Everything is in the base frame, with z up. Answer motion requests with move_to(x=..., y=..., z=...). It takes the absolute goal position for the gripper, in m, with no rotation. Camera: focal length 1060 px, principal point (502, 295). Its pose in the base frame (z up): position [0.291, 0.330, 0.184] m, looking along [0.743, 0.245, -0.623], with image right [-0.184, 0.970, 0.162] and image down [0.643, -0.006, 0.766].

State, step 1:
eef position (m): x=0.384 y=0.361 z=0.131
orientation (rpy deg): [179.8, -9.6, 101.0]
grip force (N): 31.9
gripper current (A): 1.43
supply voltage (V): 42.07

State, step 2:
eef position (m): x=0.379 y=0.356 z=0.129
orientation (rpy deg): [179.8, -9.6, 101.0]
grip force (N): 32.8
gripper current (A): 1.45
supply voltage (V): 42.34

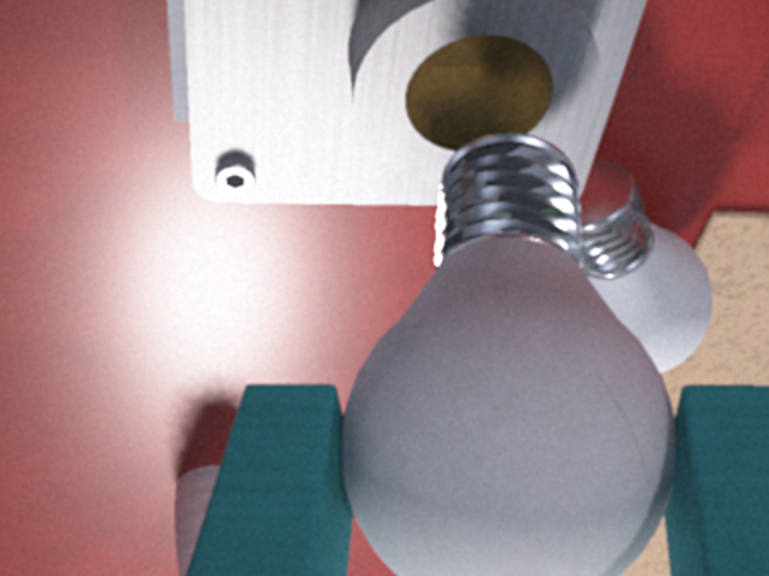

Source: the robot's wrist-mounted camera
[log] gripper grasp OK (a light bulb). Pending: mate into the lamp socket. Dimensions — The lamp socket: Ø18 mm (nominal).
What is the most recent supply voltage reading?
42.34 V
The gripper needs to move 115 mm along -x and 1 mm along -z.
move_to(x=0.264, y=0.356, z=0.128)
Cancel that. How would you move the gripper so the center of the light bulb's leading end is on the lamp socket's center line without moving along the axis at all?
move_to(x=0.372, y=0.352, z=0.129)
